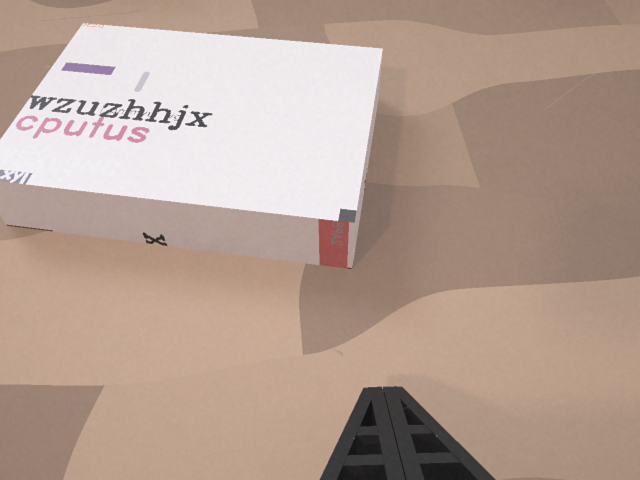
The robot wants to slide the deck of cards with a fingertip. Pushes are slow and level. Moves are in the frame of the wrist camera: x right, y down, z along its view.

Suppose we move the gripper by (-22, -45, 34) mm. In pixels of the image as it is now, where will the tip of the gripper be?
(287, 201)

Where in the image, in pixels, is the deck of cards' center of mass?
(203, 133)

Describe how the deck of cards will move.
It slides, and turns counterclockwise by about 10° (seen from above).
